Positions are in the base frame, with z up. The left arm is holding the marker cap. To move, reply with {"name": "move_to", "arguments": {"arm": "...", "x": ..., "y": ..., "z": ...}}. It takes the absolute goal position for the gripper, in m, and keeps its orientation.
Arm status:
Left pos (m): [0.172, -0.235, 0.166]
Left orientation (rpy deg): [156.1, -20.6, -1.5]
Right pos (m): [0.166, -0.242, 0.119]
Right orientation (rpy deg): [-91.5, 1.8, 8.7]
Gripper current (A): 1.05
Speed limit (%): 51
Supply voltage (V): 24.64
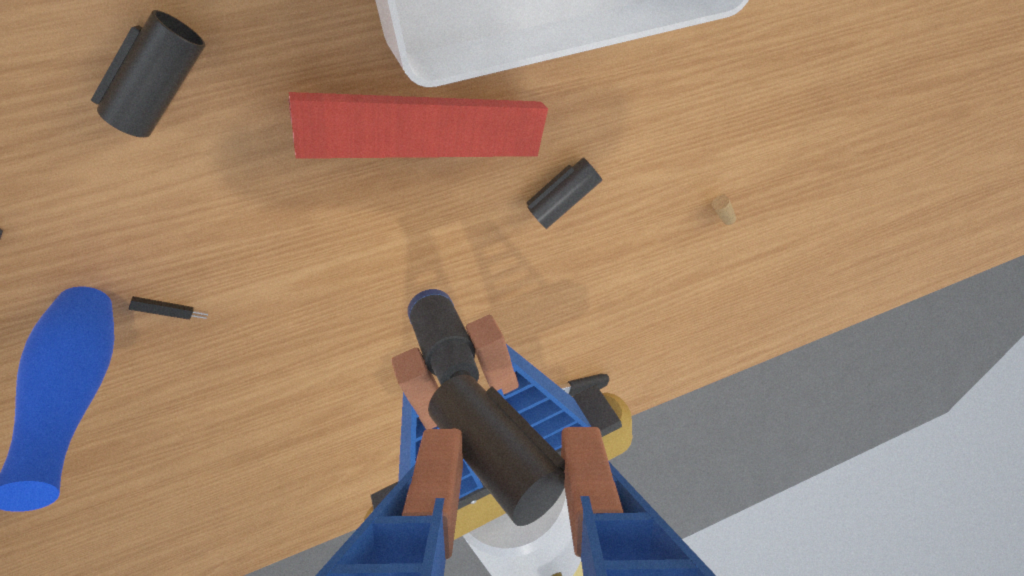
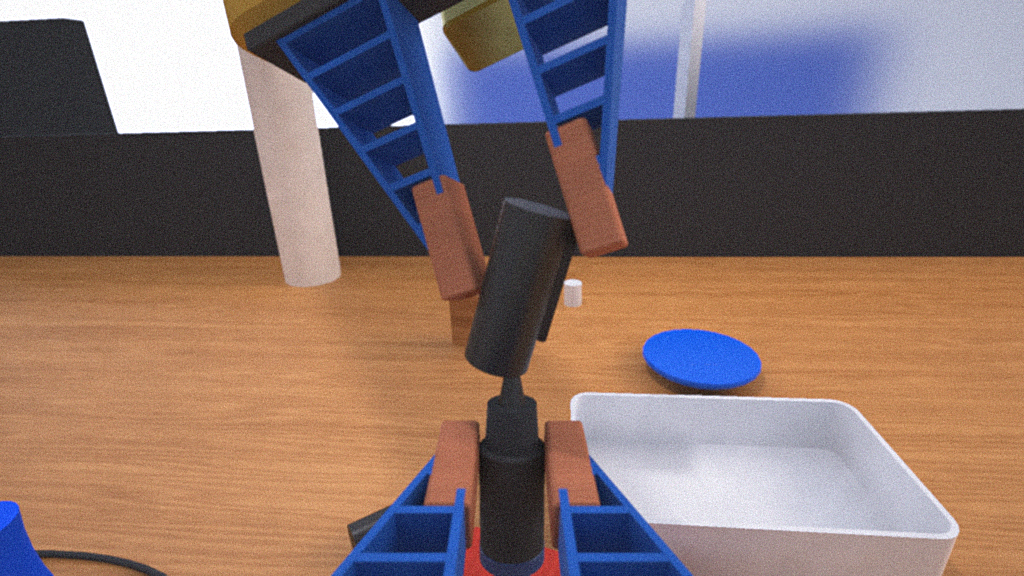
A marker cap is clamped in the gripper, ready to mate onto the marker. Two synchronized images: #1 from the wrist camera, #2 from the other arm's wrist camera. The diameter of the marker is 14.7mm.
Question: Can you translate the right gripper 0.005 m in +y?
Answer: {"name": "move_to", "arguments": {"arm": "right", "x": 0.166, "y": -0.237, "z": 0.119}}
